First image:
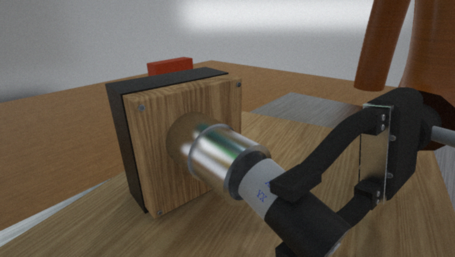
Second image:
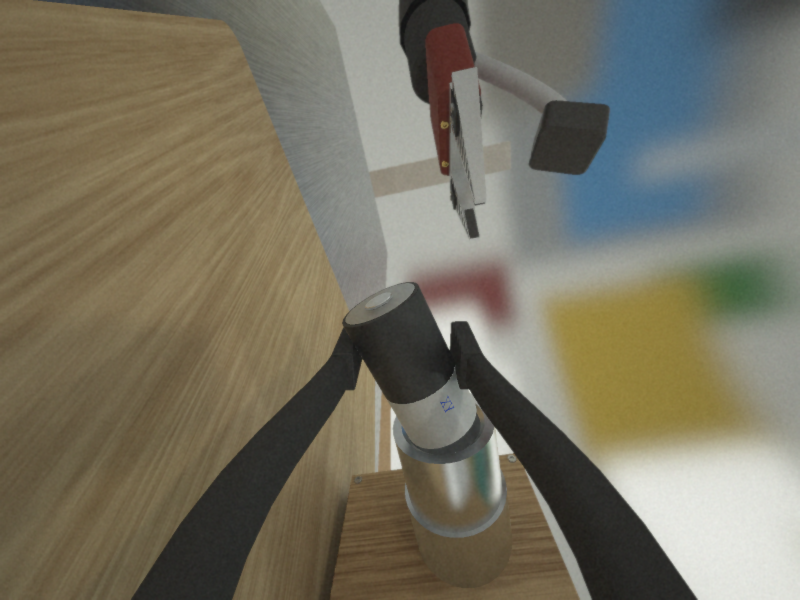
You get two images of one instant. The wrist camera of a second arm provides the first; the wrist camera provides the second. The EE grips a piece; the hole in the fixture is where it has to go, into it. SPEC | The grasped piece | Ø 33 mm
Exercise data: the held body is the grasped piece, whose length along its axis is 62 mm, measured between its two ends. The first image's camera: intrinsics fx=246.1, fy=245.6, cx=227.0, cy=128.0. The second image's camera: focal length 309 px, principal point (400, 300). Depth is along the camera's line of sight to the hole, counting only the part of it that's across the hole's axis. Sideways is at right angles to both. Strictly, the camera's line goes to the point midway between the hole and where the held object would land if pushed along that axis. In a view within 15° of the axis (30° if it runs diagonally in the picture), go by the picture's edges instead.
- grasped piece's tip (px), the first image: (256, 177)
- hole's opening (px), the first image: (249, 175)
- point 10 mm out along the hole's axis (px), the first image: (259, 182)
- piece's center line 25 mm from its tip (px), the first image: (283, 202)
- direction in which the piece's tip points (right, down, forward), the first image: [-0.62, -0.53, 0.57]
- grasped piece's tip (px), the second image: (441, 417)
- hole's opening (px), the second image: (442, 420)
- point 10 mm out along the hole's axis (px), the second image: (438, 403)
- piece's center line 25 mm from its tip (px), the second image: (418, 374)
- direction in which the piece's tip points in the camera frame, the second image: [0.43, 0.85, 0.31]
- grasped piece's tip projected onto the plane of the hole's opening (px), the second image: (442, 425)
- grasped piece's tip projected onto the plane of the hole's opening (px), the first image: (251, 174)
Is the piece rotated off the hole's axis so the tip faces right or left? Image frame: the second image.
right
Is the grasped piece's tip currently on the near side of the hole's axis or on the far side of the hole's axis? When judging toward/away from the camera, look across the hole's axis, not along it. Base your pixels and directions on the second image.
near side
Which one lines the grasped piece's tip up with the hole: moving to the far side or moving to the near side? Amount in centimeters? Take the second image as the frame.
0.26 cm to the far side
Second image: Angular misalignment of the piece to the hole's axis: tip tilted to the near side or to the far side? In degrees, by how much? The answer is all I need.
0°
